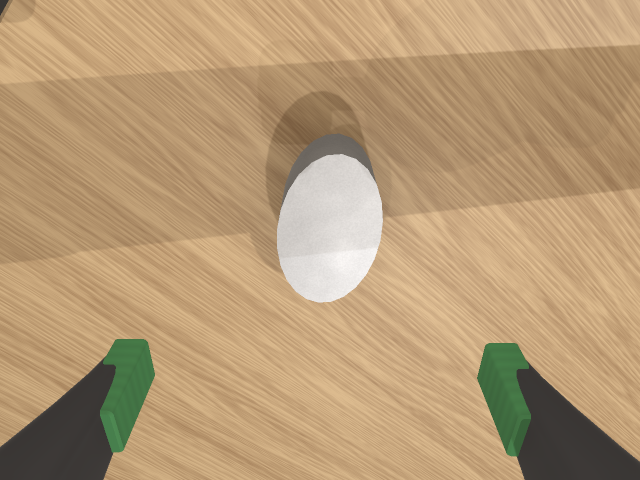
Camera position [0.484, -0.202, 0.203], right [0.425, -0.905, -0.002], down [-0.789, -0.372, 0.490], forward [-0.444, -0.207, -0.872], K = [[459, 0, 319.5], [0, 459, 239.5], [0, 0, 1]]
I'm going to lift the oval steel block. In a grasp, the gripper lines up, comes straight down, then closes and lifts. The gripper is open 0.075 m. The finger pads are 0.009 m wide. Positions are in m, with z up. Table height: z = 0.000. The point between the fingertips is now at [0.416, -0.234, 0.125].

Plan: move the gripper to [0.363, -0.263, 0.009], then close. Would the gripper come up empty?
Yes

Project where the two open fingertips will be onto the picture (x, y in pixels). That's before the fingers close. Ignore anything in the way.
[253, 283] and [399, 285]

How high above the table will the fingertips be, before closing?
0.009 m
